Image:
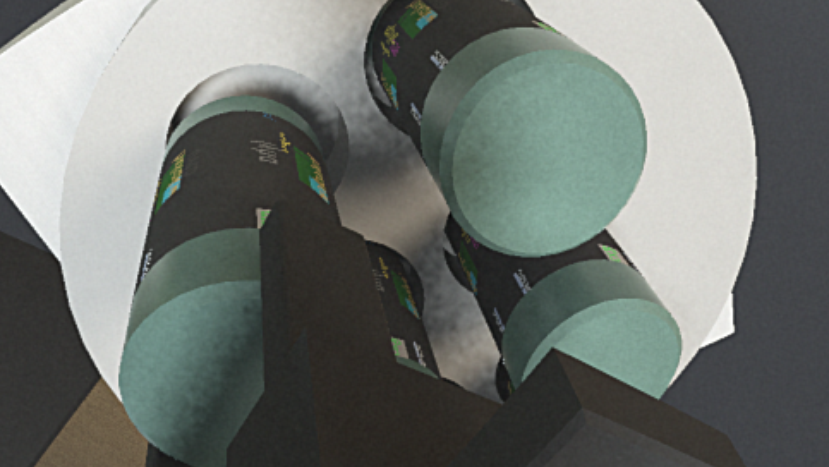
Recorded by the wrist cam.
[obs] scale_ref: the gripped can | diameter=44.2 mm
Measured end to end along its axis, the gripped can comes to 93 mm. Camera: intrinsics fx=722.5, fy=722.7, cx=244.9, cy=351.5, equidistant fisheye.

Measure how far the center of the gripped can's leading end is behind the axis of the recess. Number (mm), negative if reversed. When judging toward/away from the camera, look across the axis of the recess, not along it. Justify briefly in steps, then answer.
Leading end at (243, 168), recess at (257, 151)
Gap along the axis ≈ 6.0 mm
Pushed straight in, it lands at (243, 160)
Its miss has a component of 7.8 px away from the viewer
Scale that way ≈ 3.23 px/mm
Offset = 7.8 / 3.23 = 2.4 mm
Final answer: +2.4
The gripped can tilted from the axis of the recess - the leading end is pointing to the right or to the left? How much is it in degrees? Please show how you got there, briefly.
Leading end at (243, 168)
50 mm back along its center line: (245, 263)
If it were straight, that would be at (245, 263)
The difference has a component of 0.0 px to the left
At about 4.63 px/mm, that's 0.0 / 4.63 = 0.0 mm
Its rear end leans asin(0.0 / 50) = 0° that way
Final answer: 0 degrees
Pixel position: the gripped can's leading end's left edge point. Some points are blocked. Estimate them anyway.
(171, 172)
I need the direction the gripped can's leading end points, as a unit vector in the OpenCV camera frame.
[-0.01, -0.62, 0.78]
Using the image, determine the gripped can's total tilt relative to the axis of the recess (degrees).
0
